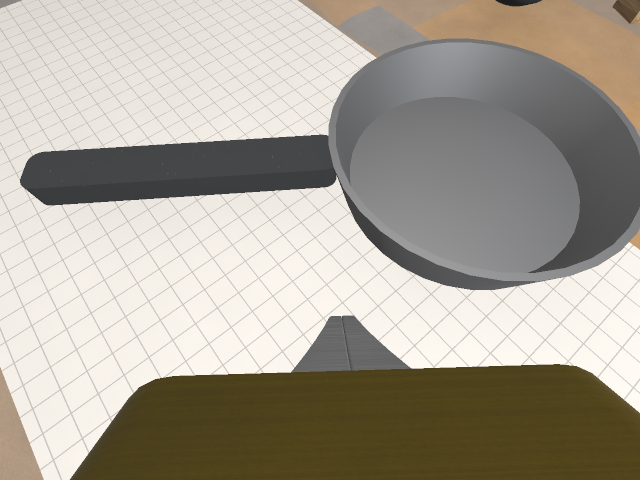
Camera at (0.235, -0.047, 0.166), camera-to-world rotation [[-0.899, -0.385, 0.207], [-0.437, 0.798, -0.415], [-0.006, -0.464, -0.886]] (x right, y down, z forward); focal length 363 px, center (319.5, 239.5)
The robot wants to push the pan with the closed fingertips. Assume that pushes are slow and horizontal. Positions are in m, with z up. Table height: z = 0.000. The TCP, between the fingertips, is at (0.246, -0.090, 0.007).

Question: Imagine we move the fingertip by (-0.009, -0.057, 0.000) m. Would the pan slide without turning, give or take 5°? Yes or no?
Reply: Yes

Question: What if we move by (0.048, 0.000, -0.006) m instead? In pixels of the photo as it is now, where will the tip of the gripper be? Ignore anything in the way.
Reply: (250, 280)
